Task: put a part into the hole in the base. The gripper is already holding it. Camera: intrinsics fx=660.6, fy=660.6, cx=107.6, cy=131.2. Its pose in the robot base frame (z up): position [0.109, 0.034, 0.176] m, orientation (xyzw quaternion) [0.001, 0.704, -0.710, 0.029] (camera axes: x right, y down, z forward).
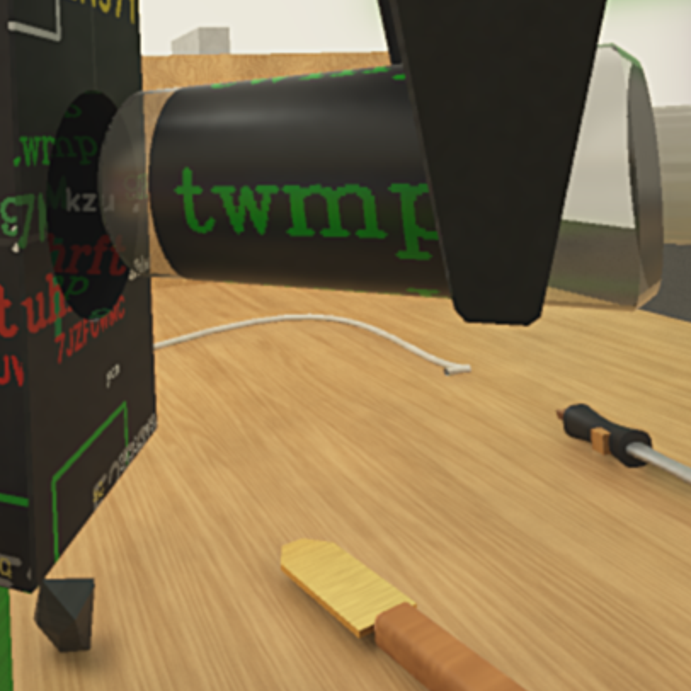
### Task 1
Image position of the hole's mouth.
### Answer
(99, 203)
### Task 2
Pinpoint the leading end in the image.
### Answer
(142, 182)
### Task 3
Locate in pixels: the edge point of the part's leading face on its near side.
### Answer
(97, 182)
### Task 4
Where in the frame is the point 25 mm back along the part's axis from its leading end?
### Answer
(291, 180)
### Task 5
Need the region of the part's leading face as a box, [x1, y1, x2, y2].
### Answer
[98, 104, 178, 263]
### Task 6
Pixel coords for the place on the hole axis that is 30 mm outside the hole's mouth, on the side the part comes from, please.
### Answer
(277, 203)
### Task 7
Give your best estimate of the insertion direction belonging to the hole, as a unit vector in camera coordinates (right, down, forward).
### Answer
[-0.92, 0.04, 0.39]
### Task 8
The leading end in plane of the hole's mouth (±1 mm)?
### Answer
no
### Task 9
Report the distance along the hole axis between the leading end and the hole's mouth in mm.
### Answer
8.3 mm
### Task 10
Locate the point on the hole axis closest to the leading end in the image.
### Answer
(145, 203)
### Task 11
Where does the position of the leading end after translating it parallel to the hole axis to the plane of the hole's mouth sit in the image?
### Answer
(95, 183)
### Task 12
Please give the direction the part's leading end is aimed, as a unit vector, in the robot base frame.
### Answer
[0.86, -0.51, -0.02]
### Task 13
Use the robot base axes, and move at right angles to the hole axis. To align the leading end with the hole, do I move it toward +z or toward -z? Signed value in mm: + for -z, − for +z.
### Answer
3.5
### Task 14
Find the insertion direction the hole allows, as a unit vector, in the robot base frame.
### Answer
[0.94, -0.35, 0.00]
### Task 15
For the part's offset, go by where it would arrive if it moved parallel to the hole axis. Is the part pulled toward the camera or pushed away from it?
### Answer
pulled
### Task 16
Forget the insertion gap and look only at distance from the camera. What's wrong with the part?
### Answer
Too close to the camera.
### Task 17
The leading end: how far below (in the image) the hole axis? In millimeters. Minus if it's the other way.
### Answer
-3.4
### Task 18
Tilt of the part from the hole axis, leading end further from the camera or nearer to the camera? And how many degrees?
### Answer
10.2° further
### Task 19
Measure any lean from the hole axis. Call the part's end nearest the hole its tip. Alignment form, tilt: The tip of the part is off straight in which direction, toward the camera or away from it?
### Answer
The tip is off straight by 10.2° away from the camera.
